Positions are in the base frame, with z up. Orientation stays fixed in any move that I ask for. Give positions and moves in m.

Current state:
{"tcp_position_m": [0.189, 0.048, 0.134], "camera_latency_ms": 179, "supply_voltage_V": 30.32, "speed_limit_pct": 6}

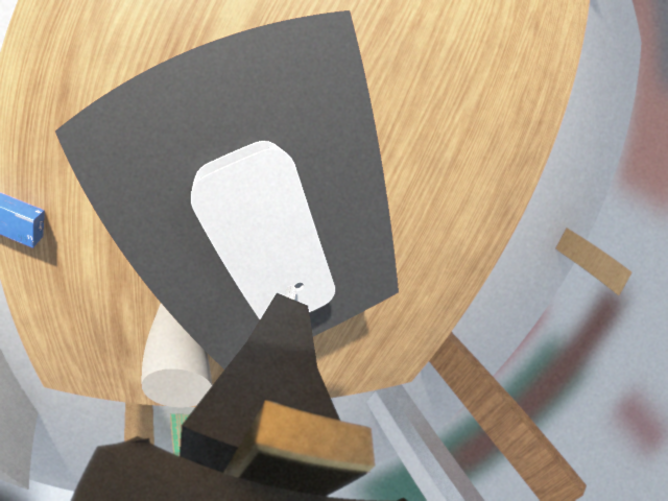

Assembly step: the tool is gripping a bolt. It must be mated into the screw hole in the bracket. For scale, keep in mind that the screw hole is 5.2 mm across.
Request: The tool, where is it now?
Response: [0.189, 0.048, 0.134]
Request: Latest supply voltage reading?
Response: 30.32 V
